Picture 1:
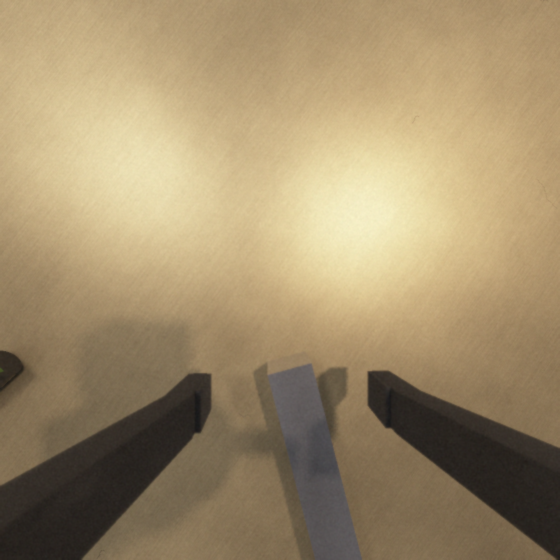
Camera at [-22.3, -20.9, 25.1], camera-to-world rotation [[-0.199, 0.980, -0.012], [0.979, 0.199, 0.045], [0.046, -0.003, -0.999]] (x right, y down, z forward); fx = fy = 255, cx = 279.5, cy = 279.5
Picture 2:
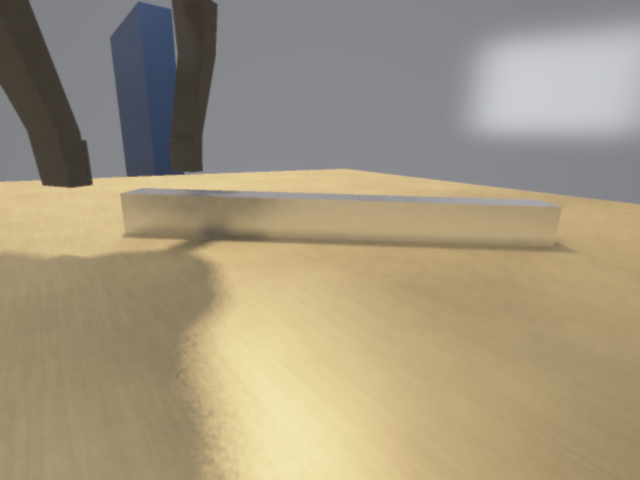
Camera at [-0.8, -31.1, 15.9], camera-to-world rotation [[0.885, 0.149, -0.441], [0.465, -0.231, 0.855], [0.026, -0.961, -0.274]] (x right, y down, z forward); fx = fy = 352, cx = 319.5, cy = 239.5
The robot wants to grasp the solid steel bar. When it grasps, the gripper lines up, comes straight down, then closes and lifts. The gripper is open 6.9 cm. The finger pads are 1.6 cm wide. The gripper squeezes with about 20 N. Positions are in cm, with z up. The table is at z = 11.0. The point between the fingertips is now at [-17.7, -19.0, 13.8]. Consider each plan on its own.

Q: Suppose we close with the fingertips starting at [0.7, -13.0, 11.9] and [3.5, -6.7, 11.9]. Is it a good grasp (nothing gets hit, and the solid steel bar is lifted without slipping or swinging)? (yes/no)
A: no

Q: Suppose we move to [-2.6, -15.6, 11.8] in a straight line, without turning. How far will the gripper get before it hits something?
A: About 8.2 cm

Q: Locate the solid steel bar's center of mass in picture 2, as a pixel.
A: [336, 215]

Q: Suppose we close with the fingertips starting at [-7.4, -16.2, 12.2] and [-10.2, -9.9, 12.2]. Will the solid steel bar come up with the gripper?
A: Yes

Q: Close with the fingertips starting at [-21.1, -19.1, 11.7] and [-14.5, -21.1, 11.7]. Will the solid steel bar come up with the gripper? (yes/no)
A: no

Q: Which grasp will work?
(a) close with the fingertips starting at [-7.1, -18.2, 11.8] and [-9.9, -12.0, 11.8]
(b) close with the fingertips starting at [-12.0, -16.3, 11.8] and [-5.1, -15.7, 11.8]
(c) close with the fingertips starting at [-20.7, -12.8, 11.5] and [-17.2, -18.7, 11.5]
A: (a)

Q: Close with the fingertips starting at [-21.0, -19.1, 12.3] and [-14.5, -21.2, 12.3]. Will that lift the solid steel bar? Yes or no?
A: No

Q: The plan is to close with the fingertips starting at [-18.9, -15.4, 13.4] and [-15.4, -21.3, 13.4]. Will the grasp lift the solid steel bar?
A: No.
